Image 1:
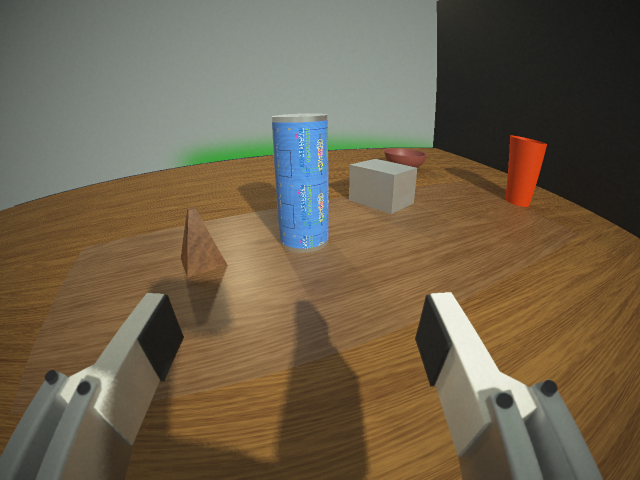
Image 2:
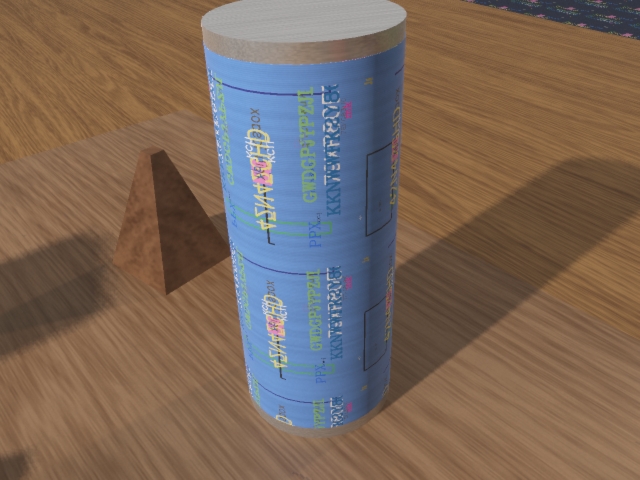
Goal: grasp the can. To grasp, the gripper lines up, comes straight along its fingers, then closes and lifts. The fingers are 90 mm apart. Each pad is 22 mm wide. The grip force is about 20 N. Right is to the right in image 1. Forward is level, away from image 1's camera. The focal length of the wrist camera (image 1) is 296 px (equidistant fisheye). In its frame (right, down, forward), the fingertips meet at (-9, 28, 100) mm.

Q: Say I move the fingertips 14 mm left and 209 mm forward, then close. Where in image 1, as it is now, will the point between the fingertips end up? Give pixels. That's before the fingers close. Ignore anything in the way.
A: (296, 170)

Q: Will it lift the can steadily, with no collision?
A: Yes

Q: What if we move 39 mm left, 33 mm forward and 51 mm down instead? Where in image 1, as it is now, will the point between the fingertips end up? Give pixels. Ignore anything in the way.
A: (234, 344)

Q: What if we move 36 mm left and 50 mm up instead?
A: (161, 187)

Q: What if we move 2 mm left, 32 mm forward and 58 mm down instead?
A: (301, 357)

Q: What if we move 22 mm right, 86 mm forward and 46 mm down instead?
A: (339, 283)

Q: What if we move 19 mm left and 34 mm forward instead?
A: (258, 269)

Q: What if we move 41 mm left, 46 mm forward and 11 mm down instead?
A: (223, 274)

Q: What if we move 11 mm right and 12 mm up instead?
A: (326, 295)

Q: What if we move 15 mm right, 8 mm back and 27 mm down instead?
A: (335, 385)
